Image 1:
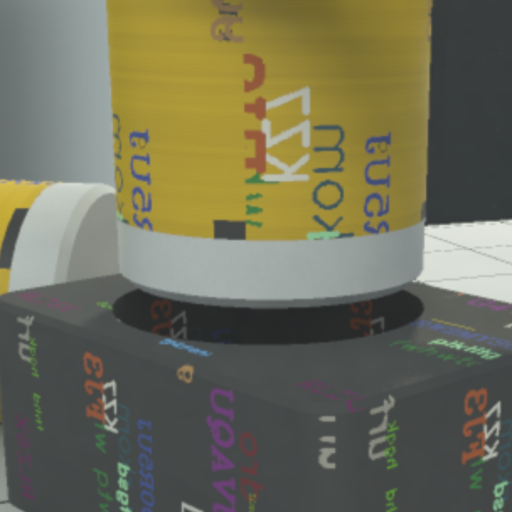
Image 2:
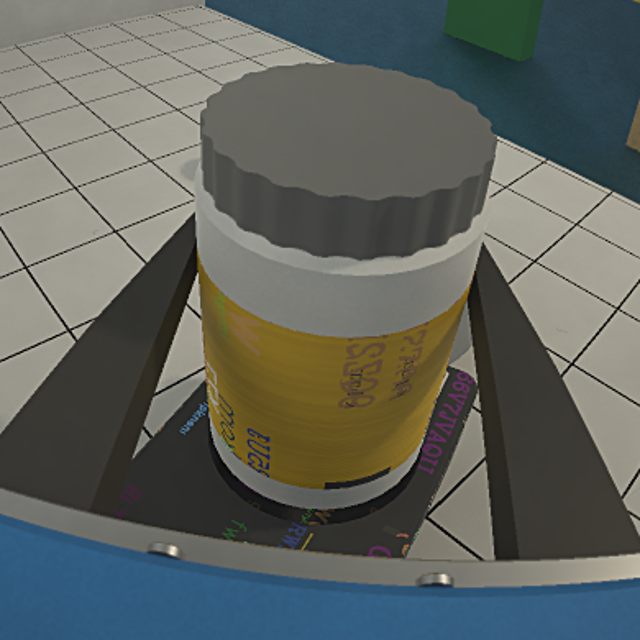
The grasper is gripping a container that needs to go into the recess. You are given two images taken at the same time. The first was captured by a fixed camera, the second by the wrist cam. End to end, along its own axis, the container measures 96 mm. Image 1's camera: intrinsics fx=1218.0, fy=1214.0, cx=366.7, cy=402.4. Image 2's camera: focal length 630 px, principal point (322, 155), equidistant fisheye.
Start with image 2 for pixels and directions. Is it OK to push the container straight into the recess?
Yes. It's lined up and straight, so push it straight in.

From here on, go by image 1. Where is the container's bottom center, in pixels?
(272, 274)

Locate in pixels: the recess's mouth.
(269, 304)

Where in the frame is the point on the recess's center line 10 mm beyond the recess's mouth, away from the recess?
(269, 255)

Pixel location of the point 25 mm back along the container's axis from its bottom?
(271, 149)

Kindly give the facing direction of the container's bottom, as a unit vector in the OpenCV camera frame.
[-0.02, 0.95, 0.31]

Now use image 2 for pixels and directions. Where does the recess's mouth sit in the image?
(316, 431)

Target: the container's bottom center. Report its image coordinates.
(317, 421)

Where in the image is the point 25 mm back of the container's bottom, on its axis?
(323, 364)

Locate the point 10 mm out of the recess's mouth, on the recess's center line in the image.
(318, 411)

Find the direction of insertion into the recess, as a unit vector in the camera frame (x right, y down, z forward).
[-0.07, 0.87, 0.49]

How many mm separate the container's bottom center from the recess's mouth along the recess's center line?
6.1 mm

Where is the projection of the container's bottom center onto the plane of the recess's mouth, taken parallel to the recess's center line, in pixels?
(315, 433)

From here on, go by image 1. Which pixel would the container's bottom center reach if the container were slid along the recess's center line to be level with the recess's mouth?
(273, 304)
